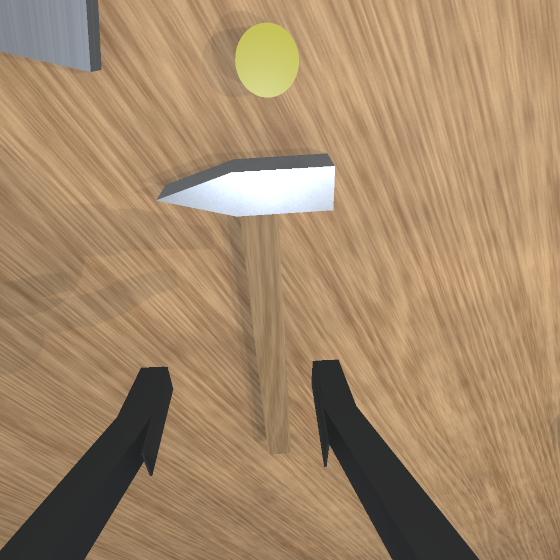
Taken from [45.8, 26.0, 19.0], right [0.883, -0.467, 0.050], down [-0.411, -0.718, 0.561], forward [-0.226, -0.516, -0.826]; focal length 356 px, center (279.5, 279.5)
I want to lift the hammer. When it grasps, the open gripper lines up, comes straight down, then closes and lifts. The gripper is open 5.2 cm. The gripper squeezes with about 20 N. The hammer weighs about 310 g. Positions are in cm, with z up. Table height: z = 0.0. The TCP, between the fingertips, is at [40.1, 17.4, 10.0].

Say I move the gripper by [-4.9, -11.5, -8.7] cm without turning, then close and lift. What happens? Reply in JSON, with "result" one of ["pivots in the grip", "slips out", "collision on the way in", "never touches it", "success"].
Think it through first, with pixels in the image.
Open fingertips: [235, 397] and [302, 394]
Their height above the table: 1.4 cm
Way in: clear.
The fingers overlap it by 0.3 cm from their tips.
Width at the pads: 2.0 cm
Once gripped, the pads press on it head-on.
Weight: about 310 g
Center of mass: [264, 218], 14.6 cm horizontally from the middle of where it's gripped
That's more twist than the pads can resist.
Answer: {"result": "pivots in the grip"}
